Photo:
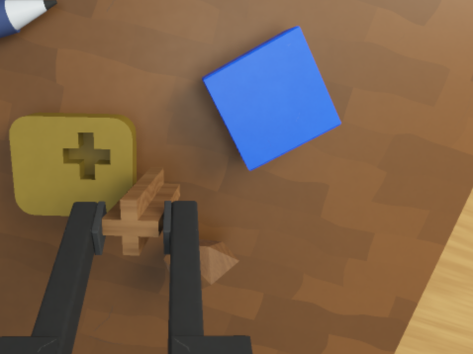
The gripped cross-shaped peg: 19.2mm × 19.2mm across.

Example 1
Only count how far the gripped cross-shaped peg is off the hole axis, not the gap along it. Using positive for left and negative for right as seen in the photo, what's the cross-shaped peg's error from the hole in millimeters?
-30.5 mm
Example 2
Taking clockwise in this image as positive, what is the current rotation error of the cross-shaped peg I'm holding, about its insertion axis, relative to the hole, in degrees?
-2°
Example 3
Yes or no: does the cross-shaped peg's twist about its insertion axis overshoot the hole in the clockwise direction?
No
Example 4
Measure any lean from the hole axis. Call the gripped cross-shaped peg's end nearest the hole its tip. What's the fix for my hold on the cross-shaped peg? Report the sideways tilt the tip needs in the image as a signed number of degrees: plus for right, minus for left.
-7°
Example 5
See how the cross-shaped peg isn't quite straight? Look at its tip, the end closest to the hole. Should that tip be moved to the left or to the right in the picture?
Left
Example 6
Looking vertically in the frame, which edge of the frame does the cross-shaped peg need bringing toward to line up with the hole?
The top edge
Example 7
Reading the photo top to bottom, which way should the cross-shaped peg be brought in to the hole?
Toward the top
